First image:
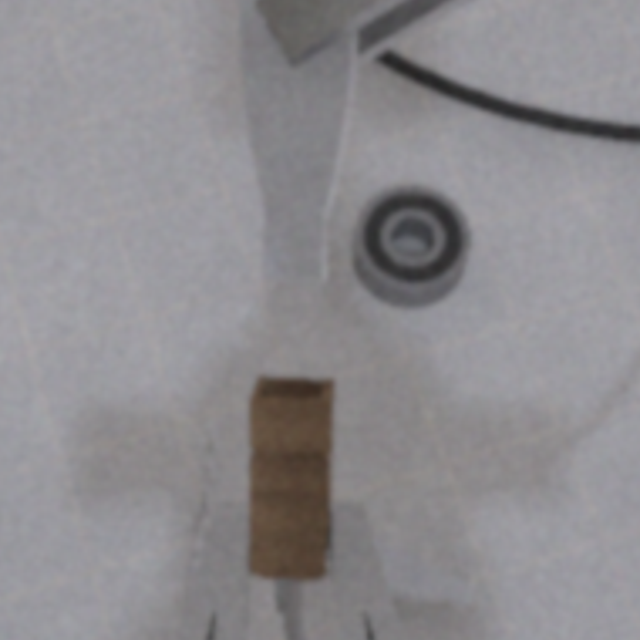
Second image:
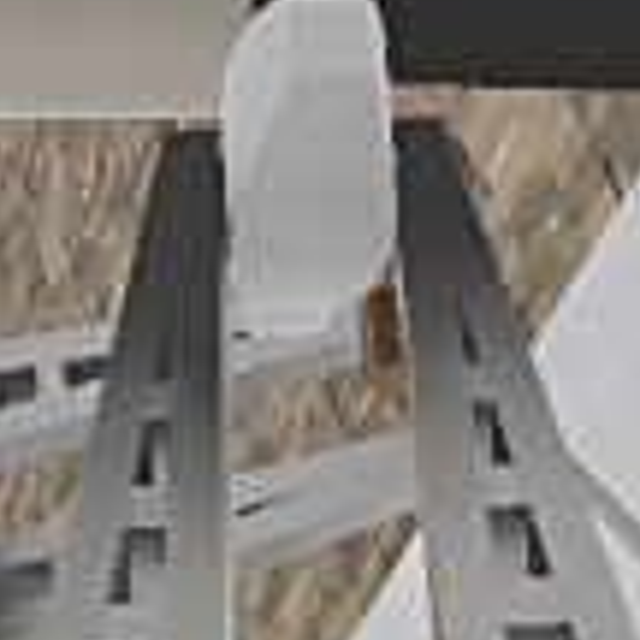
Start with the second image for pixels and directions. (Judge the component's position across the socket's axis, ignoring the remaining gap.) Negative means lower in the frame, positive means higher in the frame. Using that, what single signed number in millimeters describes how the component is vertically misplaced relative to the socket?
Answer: -0.9 mm
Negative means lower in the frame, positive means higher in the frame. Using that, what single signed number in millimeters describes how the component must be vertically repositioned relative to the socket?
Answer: +0.9 mm
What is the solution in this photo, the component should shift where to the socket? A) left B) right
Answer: B
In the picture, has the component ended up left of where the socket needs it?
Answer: Yes
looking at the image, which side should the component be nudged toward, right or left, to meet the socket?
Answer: right
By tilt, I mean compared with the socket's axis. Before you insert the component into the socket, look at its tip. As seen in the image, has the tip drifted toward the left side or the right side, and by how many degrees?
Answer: The left side, 21.1 degrees
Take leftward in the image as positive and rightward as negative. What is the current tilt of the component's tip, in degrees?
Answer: 21.1°
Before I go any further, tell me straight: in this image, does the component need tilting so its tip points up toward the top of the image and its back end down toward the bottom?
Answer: Yes
